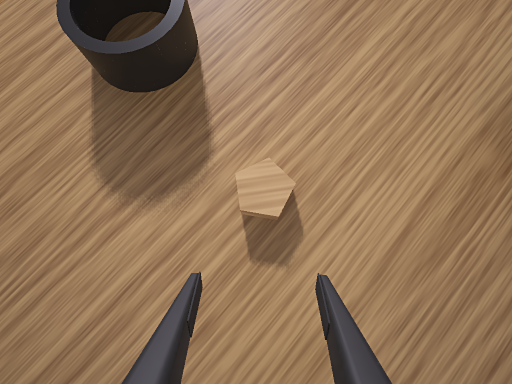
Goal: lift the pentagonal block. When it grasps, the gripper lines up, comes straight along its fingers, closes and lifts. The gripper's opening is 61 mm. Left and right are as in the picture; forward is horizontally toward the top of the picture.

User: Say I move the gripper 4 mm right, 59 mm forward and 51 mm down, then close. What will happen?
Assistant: It's held firmly, and lifts cleanly.

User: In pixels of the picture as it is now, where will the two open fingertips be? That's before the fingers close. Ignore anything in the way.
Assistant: (224, 195) and (305, 196)
